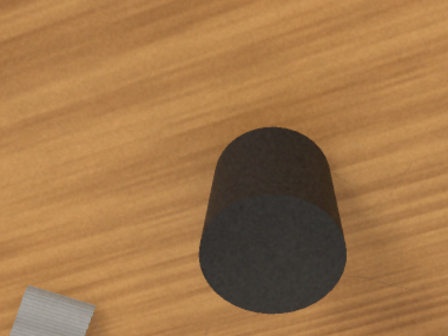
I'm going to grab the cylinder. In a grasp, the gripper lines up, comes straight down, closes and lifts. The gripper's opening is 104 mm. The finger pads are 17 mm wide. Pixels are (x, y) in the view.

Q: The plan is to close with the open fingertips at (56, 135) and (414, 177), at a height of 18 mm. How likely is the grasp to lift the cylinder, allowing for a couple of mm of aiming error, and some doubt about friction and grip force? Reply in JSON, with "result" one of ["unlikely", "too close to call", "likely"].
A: {"result": "too close to call"}
